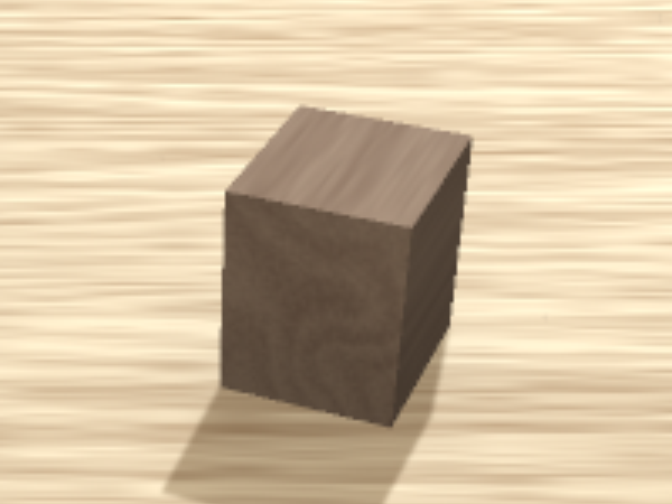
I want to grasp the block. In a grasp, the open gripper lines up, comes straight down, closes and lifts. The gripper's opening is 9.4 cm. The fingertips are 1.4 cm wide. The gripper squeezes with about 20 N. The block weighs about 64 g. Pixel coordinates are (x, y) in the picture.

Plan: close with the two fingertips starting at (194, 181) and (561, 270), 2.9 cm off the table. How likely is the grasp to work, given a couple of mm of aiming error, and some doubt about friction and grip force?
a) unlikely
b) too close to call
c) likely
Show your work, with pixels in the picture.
Way in: clear.
The fingers overlap it by 2.2 cm from their tips.
Width at the pads: 4.2 cm
Once gripped, the pads press on it head-on.
Weight: about 64 g
Center of mass: (344, 263), 1.4 cm horizontally from the middle of where it's gripped
The pads can hold that.
Answer: c
